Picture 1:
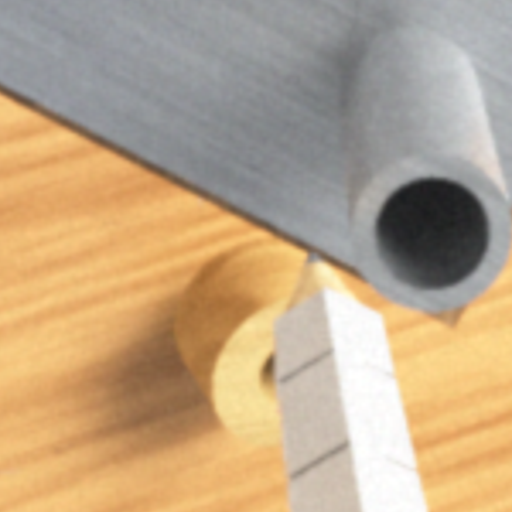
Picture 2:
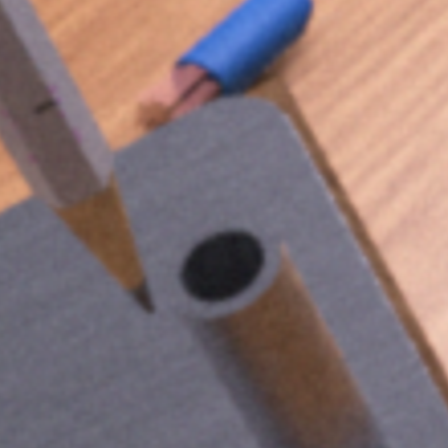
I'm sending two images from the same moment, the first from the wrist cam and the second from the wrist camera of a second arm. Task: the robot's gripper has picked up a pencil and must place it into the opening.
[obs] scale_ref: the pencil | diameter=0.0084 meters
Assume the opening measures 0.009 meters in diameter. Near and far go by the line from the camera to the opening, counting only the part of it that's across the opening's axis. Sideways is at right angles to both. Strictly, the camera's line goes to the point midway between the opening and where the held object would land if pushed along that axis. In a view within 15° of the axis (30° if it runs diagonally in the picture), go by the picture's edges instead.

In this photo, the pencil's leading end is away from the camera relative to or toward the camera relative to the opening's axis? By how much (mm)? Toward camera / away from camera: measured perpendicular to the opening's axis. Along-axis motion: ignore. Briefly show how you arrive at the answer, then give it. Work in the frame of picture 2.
Picture 2: leading end at [150, 311], opening at [222, 265]
Picture 1: leading end at [312, 258], opening at [432, 234]
Let g be the gap along the axis, d the offset away from picture 2's camera, and s the offset to the right in picture 2
s ≈ -8.3 mm
In picture 2 it looks -0.3 mm out along the axis: 0.7 g + 0.72 d + 0.02 s = -0.3
In picture 1 it looks 0.2 mm out along the axis: 0.32 g - 0.78 d + 0.53 s = 0.2
Solving: g = 4.1 mm, d = -4.2 mm
Answer: toward, 4.2 mm
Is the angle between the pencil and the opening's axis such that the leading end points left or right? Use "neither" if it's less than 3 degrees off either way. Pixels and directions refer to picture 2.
neither
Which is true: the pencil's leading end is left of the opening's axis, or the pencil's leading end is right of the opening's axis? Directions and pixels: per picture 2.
left
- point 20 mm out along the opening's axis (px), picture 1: [447, 328]
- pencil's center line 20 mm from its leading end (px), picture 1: [327, 350]
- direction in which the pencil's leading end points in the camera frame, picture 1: [-0.10, -0.50, 0.86]
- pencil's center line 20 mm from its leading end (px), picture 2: [72, 173]
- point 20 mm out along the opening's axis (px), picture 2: [147, 137]
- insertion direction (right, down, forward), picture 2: [0.37, 0.66, 0.65]
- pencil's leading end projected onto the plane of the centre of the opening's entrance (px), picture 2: [166, 335]
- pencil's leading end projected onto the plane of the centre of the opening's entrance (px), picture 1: [311, 240]
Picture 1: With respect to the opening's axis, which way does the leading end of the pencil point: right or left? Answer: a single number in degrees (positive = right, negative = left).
-3
